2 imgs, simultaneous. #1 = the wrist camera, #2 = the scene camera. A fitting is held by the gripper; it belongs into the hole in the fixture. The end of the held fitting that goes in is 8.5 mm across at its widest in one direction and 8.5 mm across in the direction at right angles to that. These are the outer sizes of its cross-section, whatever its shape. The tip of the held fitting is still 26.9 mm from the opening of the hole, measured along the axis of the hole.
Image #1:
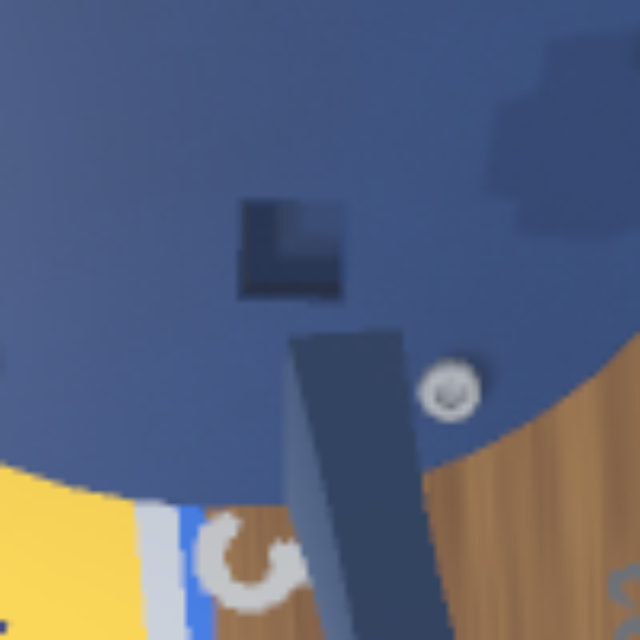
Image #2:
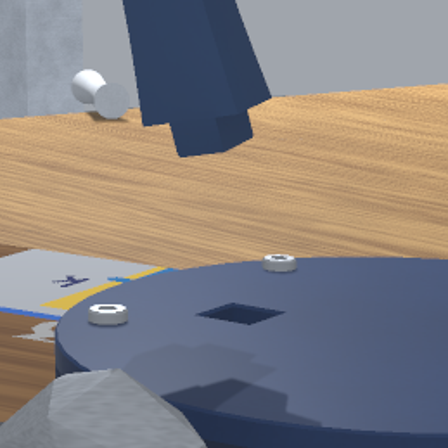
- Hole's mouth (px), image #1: (293, 251)
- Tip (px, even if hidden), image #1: (334, 378)
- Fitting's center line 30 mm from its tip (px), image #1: (381, 605)
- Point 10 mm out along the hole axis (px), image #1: (286, 290)
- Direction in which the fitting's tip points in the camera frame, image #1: [-0.16, -0.51, 0.85]
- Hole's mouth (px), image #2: (240, 313)
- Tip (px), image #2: (216, 147)
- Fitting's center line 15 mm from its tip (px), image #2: (191, 51)
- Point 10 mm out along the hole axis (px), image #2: (241, 252)
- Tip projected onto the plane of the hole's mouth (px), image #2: (215, 318)
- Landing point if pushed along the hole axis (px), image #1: (346, 265)

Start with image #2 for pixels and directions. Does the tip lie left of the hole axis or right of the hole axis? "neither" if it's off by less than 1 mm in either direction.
Left

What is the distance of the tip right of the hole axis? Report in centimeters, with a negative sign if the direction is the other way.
-0.40

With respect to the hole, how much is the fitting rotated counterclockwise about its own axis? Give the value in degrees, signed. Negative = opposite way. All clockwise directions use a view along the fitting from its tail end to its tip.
1

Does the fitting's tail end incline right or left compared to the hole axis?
Left

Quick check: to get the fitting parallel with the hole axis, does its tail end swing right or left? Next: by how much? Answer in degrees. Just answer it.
Right, 15°

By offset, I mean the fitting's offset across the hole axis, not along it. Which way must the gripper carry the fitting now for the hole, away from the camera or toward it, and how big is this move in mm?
Away from the camera, 3.6 mm.

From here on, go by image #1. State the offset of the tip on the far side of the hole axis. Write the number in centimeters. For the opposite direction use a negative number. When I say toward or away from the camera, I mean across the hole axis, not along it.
0.07

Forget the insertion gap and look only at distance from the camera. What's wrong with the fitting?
Too far from the camera.
